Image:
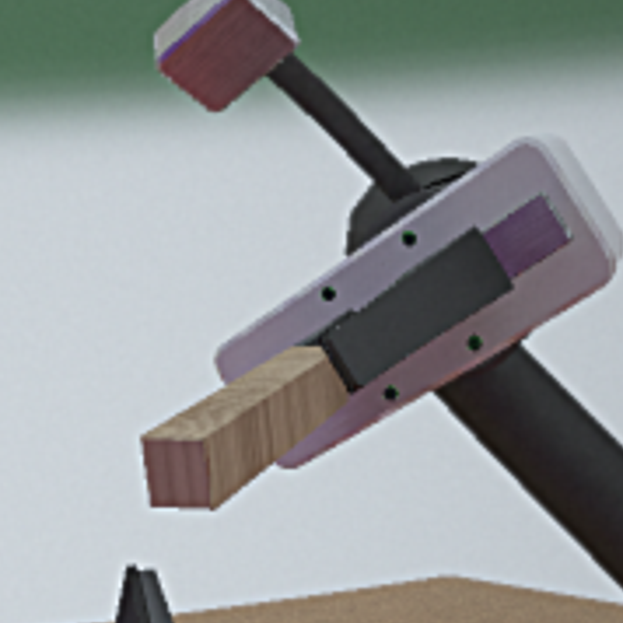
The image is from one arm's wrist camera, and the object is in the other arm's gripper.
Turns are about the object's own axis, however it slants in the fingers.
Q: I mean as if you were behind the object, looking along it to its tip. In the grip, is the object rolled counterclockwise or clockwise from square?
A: counterclockwise
